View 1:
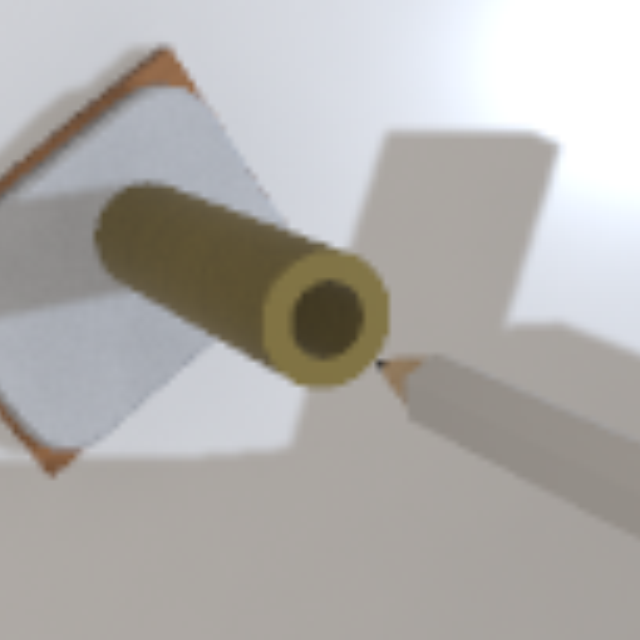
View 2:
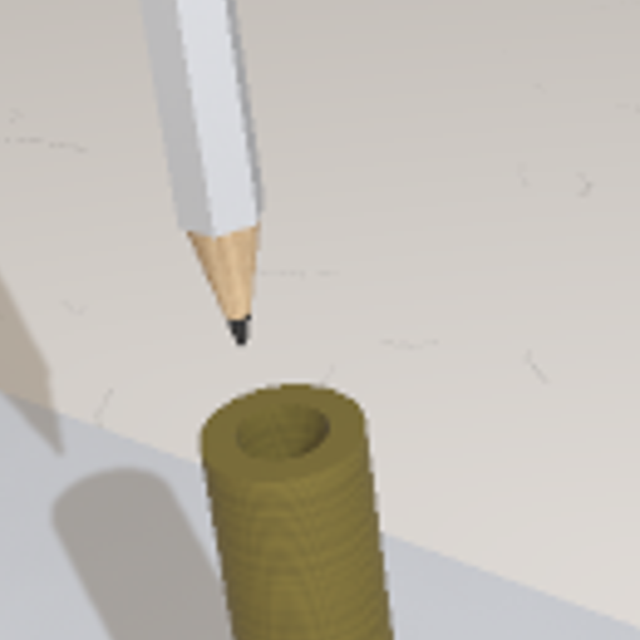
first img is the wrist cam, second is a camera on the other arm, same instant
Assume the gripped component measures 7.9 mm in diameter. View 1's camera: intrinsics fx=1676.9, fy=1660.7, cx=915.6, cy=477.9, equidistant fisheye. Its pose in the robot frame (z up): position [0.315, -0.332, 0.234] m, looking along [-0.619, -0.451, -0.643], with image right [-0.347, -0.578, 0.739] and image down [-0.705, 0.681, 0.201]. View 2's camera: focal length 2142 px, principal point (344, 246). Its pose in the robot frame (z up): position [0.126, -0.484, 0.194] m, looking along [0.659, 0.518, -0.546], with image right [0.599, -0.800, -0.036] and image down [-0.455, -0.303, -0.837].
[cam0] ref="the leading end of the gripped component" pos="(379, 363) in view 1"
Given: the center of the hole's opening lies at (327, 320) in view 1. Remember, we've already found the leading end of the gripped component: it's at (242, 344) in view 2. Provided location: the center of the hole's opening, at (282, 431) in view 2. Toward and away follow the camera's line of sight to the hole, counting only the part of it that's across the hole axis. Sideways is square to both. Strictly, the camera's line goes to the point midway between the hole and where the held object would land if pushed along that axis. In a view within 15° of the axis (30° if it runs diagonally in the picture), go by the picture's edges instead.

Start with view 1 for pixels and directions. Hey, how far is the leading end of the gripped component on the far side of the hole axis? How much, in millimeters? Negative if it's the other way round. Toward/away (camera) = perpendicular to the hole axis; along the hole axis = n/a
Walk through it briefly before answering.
View 1: leading end at (379, 363), hole at (327, 320)
View 2: leading end at (242, 344), hole at (282, 431)
Let g be the gap along the axis, d the offset away from view 1's camera, and s the offset downward in view 1
s ≈ 1.7 mm
In view 1 it looks 6.8 mm out along the axis: 0.44 g + 0.9 d - 0.01 s = 6.8
In view 2 it looks 8.1 mm out along the axis: 0.83 g - 0.54 d + 0.16 s = 8.1
Solving: g = 10.9 mm, d = 2.2 mm
So: 2.2
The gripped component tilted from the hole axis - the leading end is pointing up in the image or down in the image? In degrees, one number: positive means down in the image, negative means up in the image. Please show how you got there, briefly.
Leading end at (379, 363)
30 mm back along its center line: (525, 433)
If it were straight, that would be at (525, 433)
The difference has a component of 0.0 px up in the image
At about 11.25 px/mm, that's 0.0 / 11.25 = 0.0 mm
Its tail end leans asin(0.0 / 30) = 0° that way
So: 0
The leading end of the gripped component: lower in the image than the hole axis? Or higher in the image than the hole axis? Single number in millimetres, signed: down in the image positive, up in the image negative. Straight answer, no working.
1.7
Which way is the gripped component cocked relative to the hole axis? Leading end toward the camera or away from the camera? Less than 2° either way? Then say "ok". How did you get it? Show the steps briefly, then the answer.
If it were straight, the gripped component would be seen about 29° from end-on
It's seen about 29° from end-on
Its tail end leans 29 - 29 = 0°
So: ok
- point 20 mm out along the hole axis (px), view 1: (408, 358)
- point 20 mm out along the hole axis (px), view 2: (253, 241)
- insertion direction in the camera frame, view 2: [0.11, 0.86, 0.50]
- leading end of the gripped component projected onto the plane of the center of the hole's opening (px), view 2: (258, 445)
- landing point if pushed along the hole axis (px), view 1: (336, 342)
